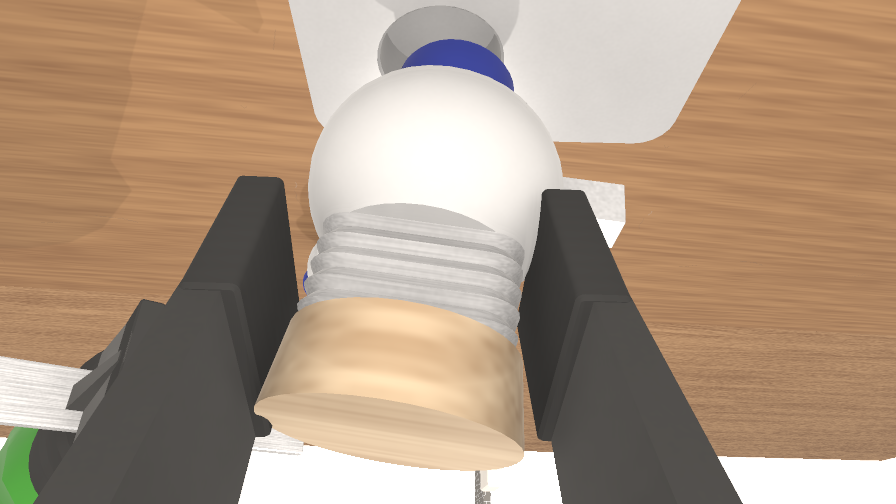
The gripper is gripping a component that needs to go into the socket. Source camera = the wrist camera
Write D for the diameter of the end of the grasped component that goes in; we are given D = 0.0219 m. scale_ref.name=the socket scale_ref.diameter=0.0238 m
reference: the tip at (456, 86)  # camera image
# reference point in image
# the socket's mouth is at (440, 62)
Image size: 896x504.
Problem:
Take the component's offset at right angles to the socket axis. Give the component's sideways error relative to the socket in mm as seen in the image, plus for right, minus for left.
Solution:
+3.1 mm
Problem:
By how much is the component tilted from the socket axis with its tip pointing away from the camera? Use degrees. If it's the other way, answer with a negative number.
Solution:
+0.9
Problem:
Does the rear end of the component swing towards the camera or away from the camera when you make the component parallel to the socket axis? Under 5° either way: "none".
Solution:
none
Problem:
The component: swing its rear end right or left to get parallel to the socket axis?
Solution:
Right
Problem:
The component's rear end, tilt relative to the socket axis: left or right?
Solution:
Left
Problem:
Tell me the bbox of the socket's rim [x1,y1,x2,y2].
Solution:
[380, 8, 501, 106]
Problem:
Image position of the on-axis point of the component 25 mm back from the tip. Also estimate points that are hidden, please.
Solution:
(437, 188)
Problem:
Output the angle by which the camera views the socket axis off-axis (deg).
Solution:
39.9
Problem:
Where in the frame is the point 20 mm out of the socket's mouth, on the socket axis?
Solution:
(440, 138)
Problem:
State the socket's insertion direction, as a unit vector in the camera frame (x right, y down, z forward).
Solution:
[0.00, -0.86, 0.52]
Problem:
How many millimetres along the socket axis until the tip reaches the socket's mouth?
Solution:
6.3 mm
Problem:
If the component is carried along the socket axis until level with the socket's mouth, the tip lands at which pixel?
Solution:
(456, 63)
